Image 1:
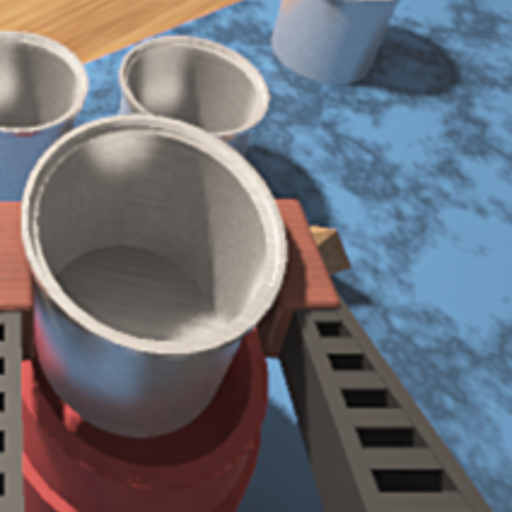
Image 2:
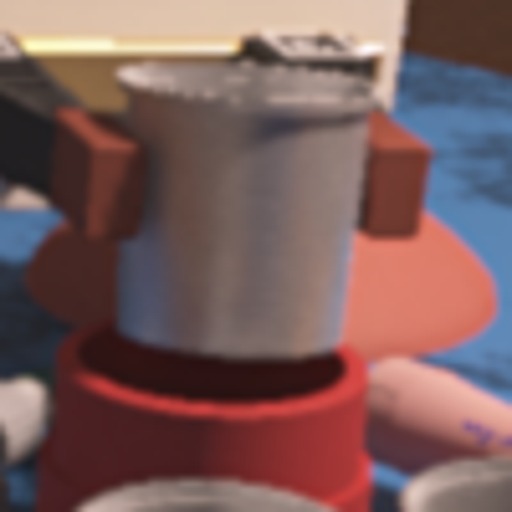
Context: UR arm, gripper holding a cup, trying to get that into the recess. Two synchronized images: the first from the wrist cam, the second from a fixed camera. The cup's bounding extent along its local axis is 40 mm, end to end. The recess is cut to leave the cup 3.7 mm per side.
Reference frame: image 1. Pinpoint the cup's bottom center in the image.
(128, 330)
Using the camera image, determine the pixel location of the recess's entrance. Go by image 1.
(138, 343)
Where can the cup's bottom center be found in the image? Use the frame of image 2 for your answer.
(229, 331)
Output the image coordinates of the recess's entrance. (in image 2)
(212, 359)
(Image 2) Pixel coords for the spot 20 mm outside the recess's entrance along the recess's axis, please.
(221, 241)
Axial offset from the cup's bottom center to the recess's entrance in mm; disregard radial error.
4.5 mm
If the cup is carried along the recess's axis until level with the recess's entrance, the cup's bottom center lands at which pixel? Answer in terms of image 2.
(227, 358)
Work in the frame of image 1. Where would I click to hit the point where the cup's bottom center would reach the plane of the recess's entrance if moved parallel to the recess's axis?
(125, 343)
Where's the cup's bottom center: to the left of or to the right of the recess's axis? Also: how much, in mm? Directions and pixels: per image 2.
right, 2.3 mm
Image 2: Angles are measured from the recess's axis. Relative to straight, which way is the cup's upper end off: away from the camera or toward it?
Its upper end is off away from the camera.
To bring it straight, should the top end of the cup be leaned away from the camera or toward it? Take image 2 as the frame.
Lean it 7.4 degrees toward the camera.
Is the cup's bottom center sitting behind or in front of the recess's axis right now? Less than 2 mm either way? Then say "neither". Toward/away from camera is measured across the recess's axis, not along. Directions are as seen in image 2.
neither
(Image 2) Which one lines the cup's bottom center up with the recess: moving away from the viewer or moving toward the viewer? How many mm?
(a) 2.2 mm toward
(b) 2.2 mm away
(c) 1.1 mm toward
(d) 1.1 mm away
c
